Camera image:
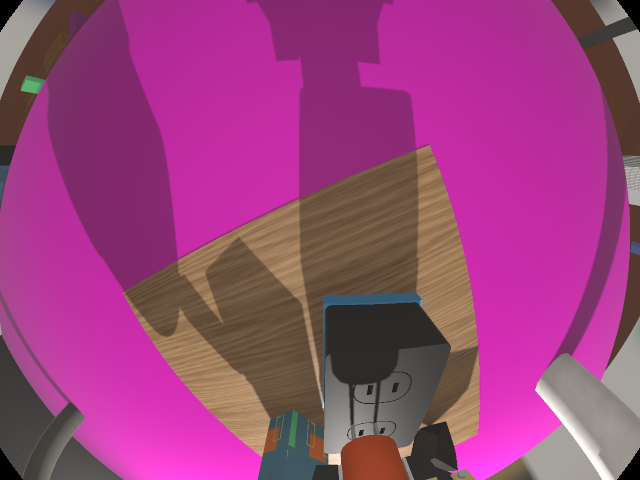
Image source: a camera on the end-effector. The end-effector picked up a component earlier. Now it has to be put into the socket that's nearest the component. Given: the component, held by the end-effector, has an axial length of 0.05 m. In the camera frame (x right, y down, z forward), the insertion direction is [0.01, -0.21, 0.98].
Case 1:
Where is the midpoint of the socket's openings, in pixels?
[371, 431]
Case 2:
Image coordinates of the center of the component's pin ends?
[363, 427]
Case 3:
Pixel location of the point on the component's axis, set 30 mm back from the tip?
[371, 466]
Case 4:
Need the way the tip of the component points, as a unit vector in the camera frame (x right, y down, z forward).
[0.02, -0.01, 1.00]
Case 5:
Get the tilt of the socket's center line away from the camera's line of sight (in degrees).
59°
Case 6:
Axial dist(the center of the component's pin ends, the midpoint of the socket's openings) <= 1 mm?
Yes
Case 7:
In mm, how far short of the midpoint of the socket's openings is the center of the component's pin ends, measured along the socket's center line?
0.7 mm
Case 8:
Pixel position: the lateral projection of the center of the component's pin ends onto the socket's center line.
[372, 432]
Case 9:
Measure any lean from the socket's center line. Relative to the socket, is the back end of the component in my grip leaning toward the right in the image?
Yes
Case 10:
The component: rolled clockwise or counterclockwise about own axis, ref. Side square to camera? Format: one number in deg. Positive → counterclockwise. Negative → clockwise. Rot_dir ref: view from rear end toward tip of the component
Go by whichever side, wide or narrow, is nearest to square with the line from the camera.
-12
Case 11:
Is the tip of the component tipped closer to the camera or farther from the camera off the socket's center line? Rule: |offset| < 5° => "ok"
Farther
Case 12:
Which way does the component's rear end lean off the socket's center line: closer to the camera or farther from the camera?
Closer
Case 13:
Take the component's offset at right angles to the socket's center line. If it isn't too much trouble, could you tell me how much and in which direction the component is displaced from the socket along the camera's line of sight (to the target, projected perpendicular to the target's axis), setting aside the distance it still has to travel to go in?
8.8 mm toward the camera
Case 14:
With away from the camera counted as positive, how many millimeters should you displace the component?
8.8 mm
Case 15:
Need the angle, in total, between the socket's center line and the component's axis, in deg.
11°
